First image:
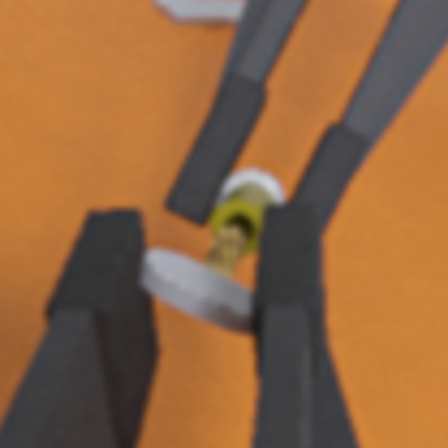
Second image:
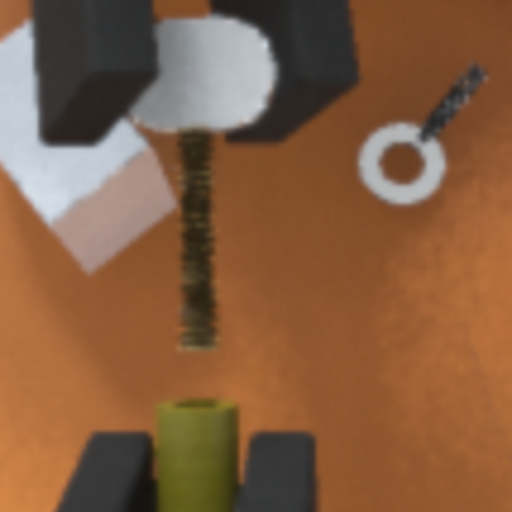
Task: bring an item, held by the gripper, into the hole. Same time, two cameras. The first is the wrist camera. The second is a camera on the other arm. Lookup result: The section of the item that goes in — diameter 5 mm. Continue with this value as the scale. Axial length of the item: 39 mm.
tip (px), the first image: (230, 241)
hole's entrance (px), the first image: (239, 228)
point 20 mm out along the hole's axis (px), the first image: (225, 255)
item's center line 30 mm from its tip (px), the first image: (207, 288)
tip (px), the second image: (200, 349)
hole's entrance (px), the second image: (196, 404)
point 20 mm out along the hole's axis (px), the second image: (194, 235)
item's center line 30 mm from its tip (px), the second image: (195, 96)
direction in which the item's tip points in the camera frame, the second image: [0.01, 0.99, 0.12]
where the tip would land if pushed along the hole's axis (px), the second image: (201, 403)
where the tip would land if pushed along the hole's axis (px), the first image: (234, 233)

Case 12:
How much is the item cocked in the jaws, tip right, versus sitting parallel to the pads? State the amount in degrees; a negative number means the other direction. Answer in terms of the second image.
0

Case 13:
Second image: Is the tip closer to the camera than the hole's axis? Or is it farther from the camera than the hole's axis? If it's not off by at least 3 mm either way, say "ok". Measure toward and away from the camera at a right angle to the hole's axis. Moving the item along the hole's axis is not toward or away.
ok

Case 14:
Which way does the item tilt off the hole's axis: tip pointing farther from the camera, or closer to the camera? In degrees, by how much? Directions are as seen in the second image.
0 degrees

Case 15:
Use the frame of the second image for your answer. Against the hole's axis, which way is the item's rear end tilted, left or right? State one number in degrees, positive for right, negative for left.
-1
